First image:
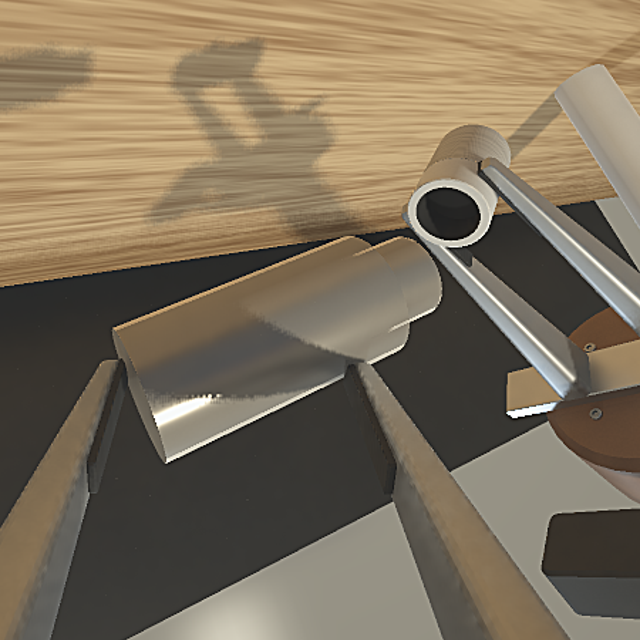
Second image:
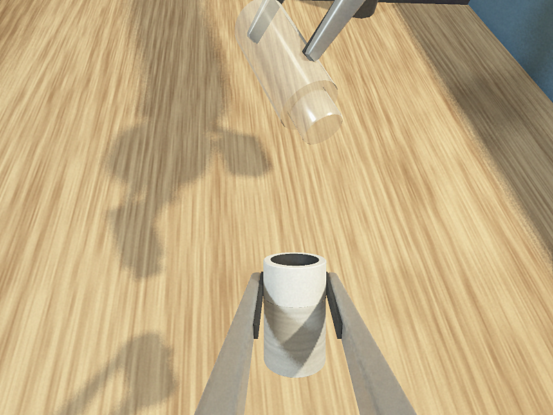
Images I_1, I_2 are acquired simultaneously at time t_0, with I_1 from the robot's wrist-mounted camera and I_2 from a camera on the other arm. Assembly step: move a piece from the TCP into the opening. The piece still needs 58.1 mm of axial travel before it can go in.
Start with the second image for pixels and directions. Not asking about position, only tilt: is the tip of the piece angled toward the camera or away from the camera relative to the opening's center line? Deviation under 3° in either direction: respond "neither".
Toward
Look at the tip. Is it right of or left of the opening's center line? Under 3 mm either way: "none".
Right
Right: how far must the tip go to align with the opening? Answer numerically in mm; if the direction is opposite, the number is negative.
-12.6
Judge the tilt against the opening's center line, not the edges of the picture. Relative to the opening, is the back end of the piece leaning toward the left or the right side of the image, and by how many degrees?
Toward the left side, 26.5 degrees
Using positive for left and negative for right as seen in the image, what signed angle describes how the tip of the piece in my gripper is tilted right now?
-26.5°
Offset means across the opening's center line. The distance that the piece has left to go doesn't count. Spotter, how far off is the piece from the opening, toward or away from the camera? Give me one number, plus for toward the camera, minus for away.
-12.8 mm
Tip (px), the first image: (413, 273)
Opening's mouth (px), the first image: (447, 214)
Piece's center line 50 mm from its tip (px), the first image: (242, 349)
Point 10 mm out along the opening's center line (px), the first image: (440, 230)
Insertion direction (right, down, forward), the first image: [0.48, -0.56, 0.68]
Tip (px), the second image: (323, 130)
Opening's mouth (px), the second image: (294, 259)
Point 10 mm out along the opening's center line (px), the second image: (294, 236)
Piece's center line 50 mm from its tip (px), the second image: (279, 58)
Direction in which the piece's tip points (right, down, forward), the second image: [0.41, 0.85, -0.33]
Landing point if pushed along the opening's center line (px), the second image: (322, 253)
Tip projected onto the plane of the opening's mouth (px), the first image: (461, 169)
